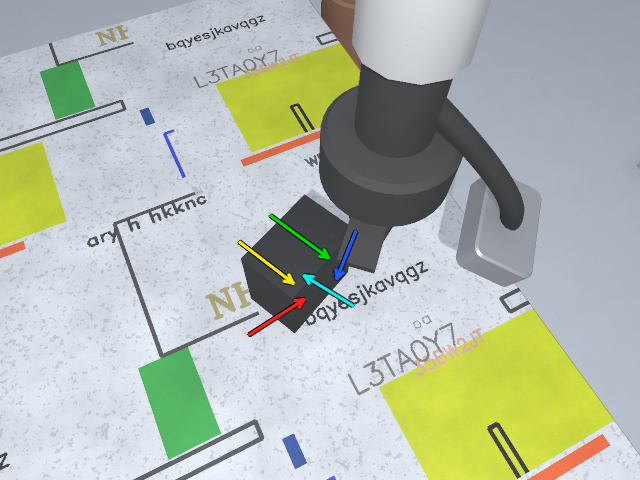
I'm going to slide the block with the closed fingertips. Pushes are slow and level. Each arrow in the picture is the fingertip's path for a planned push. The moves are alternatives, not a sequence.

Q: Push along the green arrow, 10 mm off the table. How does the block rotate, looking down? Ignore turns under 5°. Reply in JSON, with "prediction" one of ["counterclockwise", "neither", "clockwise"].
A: {"prediction": "clockwise"}

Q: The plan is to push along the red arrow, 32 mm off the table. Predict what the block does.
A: It slides, and turns counterclockwise by about 30° (seen from above).
